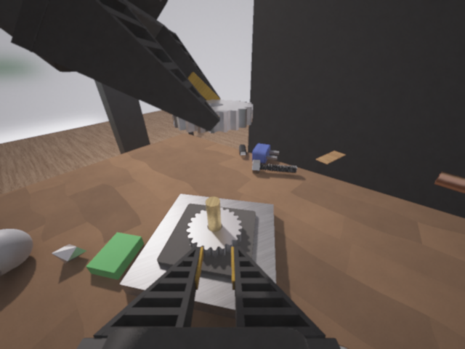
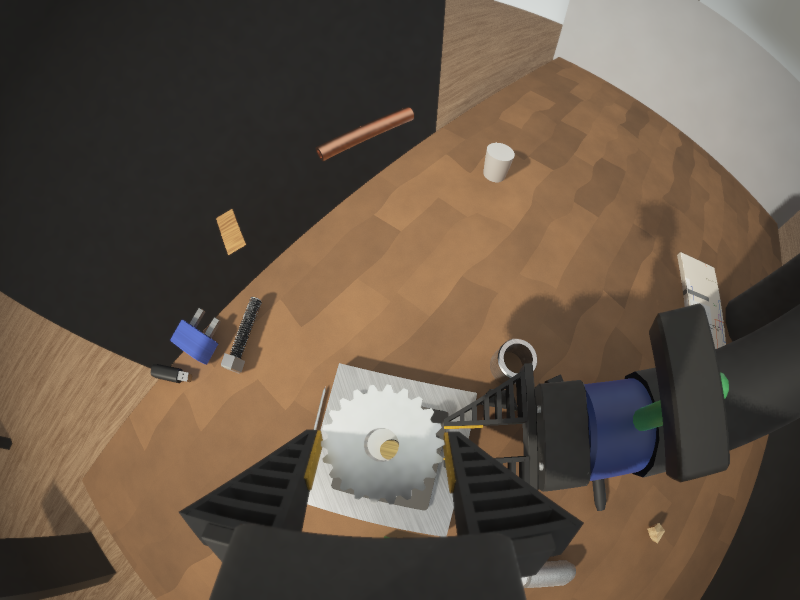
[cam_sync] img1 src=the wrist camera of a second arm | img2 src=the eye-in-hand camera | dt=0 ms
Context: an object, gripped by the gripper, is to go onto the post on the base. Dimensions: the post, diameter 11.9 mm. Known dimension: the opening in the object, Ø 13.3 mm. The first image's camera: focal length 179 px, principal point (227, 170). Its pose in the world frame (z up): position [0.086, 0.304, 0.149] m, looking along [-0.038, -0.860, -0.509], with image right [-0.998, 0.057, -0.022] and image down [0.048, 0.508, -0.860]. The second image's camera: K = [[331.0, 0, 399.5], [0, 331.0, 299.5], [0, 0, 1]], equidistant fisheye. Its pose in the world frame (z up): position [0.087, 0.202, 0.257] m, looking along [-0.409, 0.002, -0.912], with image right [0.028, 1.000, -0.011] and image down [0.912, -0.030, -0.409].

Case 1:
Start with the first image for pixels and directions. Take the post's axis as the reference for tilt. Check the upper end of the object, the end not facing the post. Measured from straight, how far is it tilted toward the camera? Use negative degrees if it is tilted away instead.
-2.0°
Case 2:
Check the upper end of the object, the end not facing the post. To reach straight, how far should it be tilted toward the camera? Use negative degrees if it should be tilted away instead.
2.0°
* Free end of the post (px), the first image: (212, 201)
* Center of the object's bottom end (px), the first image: (213, 121)
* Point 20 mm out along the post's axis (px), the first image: (211, 180)
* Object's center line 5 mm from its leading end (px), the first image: (212, 113)
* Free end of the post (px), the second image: (389, 450)
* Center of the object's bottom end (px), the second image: (383, 444)
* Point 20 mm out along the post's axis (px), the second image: (388, 451)
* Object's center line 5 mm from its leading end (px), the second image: (382, 444)
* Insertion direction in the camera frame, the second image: [0.01, 0.41, 0.91]
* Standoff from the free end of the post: 63 mm
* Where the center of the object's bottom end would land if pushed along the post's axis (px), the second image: (389, 442)
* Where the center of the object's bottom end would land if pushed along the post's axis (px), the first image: (218, 201)
